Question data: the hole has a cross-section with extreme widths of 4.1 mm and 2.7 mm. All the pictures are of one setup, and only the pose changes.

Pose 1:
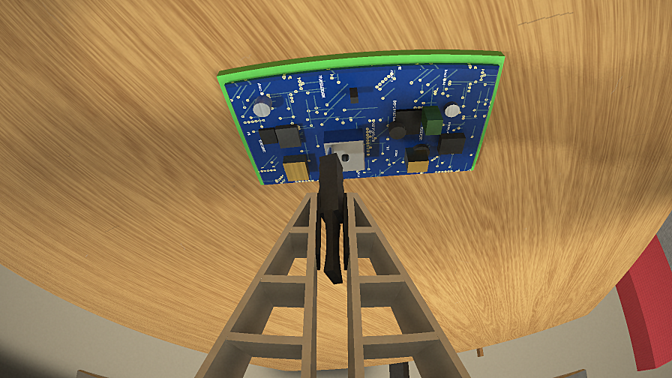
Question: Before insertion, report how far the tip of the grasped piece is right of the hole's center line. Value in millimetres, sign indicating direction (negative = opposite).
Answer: -5.0
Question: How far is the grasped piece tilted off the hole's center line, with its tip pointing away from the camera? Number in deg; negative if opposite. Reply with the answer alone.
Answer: +3
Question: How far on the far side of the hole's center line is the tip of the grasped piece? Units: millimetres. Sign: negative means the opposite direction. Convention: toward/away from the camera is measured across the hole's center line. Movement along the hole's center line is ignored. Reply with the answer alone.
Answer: -5.1

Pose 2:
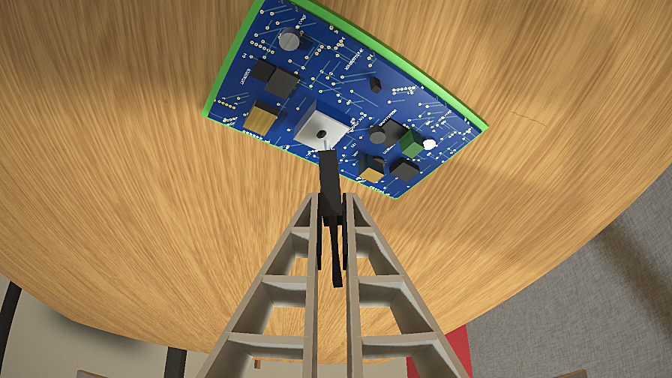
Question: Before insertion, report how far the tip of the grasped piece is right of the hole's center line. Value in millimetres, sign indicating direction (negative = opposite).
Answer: +1.9
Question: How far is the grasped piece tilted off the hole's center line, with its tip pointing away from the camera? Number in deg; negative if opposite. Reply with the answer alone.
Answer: -7
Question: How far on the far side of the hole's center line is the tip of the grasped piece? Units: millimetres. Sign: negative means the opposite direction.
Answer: +1.2

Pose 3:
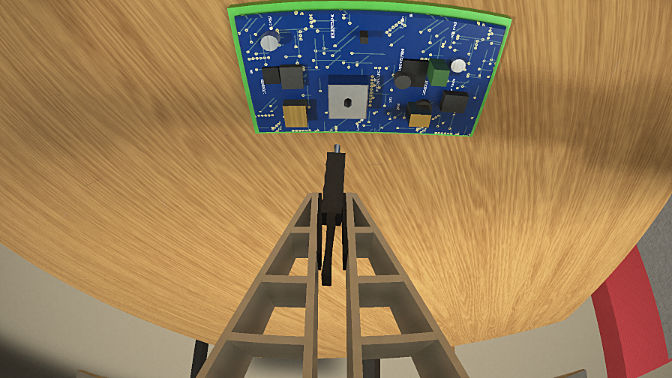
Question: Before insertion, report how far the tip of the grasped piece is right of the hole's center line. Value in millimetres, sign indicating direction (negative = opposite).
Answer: -3.8
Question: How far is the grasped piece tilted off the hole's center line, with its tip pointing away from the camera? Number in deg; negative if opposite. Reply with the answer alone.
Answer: 0
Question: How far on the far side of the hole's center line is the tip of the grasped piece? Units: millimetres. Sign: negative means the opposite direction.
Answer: +8.7

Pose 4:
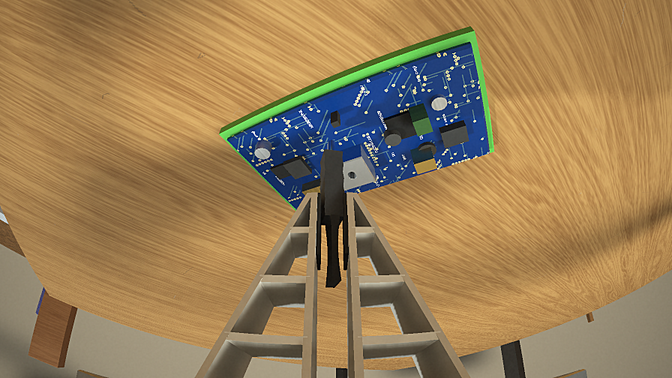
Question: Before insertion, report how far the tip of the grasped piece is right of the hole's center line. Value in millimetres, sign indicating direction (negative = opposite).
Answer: -7.1
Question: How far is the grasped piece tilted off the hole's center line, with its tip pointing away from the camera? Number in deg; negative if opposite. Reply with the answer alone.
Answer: -7
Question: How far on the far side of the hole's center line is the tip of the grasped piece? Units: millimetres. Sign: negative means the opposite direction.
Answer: -17.2
